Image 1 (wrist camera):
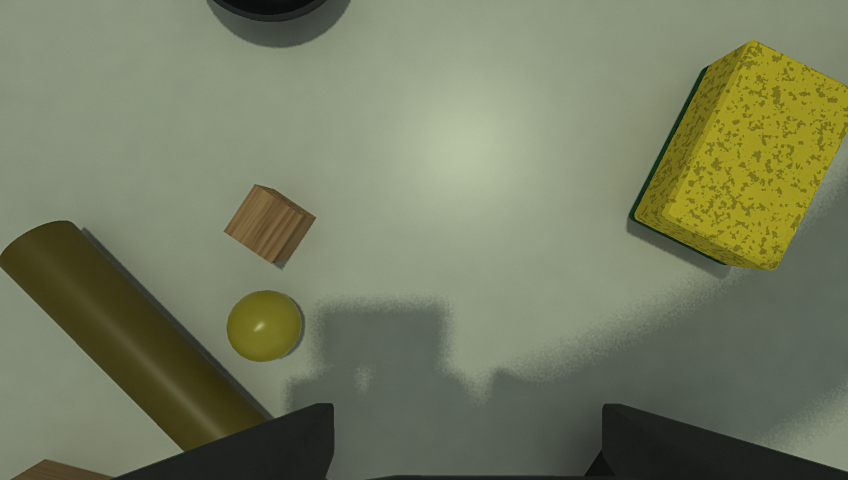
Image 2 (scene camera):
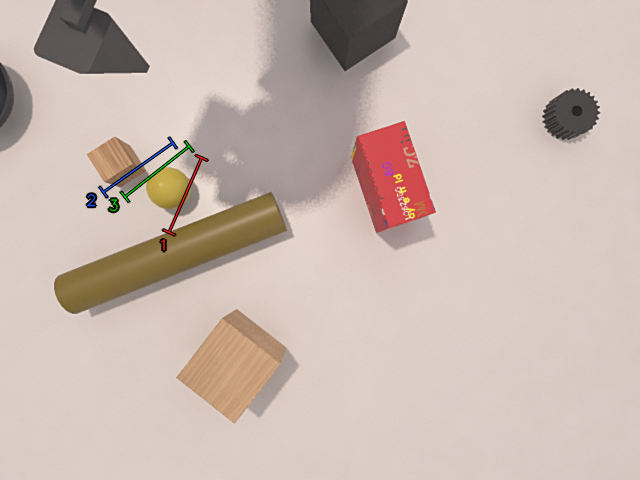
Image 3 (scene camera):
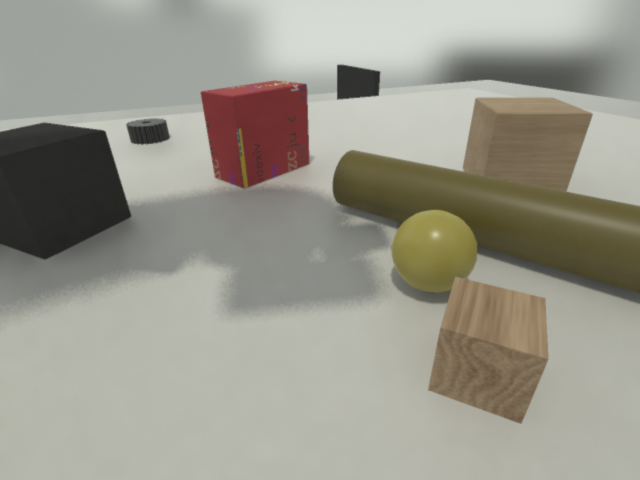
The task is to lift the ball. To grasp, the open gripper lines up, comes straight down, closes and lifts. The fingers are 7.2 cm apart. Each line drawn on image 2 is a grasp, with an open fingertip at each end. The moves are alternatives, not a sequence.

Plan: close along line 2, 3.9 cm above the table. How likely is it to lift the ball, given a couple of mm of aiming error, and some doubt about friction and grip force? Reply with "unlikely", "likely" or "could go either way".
unlikely

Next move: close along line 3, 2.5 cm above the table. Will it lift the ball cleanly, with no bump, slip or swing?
No
